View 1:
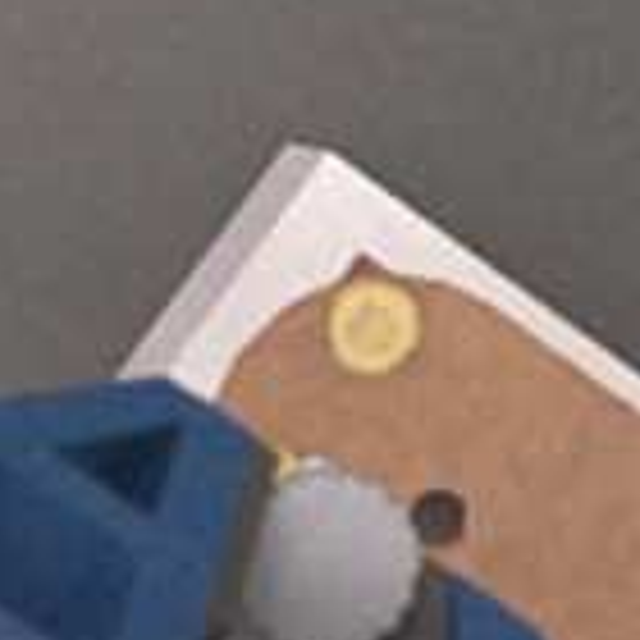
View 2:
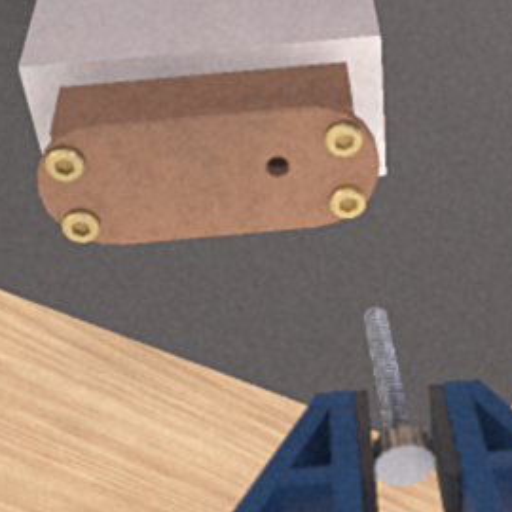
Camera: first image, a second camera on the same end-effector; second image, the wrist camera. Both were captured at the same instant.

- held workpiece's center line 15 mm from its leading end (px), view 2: [391, 397]
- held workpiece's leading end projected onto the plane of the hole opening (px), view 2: [352, 160]
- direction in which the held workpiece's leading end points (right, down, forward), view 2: [-0.11, -0.65, 0.75]
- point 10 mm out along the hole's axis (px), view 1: [454, 543]
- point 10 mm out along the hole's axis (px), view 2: [280, 205]
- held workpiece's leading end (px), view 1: [314, 489]
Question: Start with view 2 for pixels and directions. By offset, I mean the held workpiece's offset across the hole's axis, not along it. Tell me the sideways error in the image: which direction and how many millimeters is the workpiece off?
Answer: Right, 11.7 mm
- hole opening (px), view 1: [438, 519]
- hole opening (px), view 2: [277, 167]
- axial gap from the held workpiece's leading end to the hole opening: 36.0 mm
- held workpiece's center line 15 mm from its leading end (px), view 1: [321, 528]
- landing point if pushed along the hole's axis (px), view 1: [284, 412]
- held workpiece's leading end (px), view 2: [375, 315]
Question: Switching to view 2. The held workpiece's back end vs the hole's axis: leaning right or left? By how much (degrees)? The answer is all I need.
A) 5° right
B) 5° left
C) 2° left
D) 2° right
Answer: D
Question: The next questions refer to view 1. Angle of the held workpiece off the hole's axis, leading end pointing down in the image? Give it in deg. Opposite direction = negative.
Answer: +1
